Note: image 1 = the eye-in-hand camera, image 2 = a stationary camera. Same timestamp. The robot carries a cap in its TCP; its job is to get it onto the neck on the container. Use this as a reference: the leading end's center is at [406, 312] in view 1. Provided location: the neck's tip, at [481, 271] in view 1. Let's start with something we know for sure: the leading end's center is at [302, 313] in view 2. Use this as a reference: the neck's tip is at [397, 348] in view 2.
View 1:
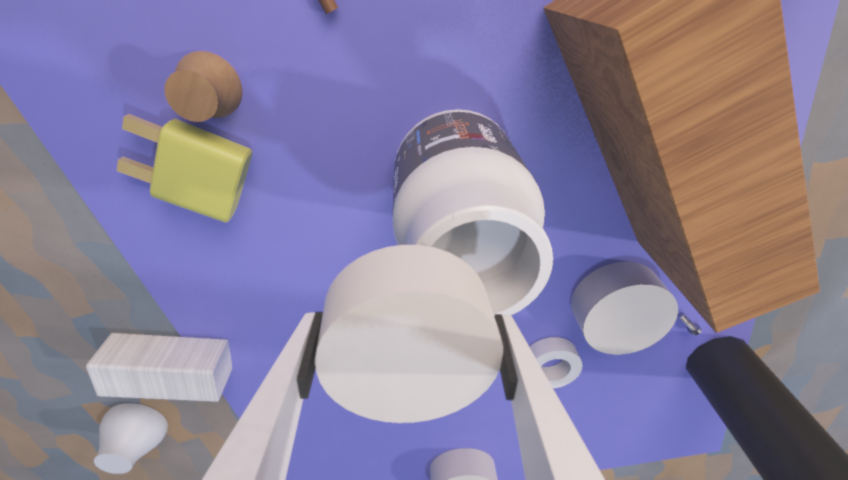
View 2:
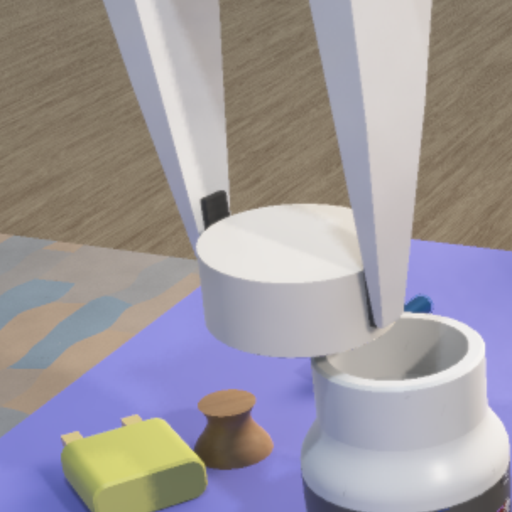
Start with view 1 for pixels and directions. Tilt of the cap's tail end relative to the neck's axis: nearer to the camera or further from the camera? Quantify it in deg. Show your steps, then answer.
If it were straight, the cap would be seen about 42° from end-on
It's seen about 42° from end-on
Its tail end leans 42 - 42 = 0°
So: 0 degrees
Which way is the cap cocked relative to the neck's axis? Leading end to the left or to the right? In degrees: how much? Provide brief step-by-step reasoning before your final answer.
Leading end at [406, 312]
20 mm back along its center line: [410, 358]
If it were straight, that would be at [407, 358]
The difference has a component of 2.7 px to the right
At about 3.41 px/mm, that's 2.7 / 3.41 = 0.8 mm
Its tail end leans asin(0.8 / 20) = 2° that way, so its leading end points to the left
So: Left, 2 degrees
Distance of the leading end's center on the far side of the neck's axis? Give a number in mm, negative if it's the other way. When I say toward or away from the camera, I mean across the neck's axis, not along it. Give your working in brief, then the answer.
View 1: leading end at [406, 312], neck at [481, 271]
View 2: leading end at [302, 313], neck at [397, 348]
Let g be the gap along the axis, d the offset away from view 1's camera, and s the offset to the right in view 1
s ≈ -26.5 mm
In view 1 it looks 7.2 mm out along the axis: 0.61 g + 0.78 d + 0.12 s = 7.2
In view 2 it looks 11.4 mm out along the axis: 0.9 g - 0.38 d - 0.22 s = 11.4
Solving: g = 8.9 mm, d = 6.4 mm
So: +6.4
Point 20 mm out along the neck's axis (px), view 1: [491, 311]
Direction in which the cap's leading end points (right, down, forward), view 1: [-0.08, -0.53, 0.84]
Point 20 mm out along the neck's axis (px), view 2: [393, 283]
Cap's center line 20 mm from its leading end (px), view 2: [297, 248]
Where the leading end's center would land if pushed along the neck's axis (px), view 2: [305, 341]
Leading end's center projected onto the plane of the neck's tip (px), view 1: [406, 295]
